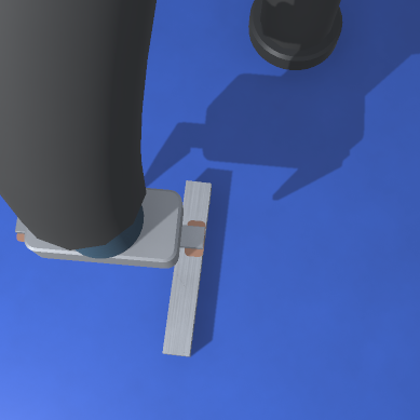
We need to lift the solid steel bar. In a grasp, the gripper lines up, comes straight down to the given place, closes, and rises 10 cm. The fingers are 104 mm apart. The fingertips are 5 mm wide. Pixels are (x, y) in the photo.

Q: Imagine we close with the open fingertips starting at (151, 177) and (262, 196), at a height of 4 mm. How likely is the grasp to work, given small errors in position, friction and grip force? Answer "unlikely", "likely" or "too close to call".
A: too close to call
